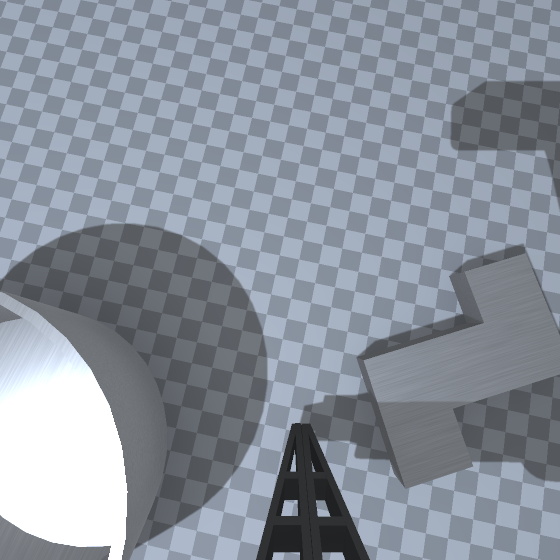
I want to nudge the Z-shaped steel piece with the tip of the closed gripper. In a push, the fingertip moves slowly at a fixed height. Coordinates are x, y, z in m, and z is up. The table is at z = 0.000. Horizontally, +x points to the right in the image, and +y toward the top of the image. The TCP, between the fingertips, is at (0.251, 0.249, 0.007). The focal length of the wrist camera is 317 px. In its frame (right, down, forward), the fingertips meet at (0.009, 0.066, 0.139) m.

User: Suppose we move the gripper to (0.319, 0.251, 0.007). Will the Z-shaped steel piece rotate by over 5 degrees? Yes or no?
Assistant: Yes
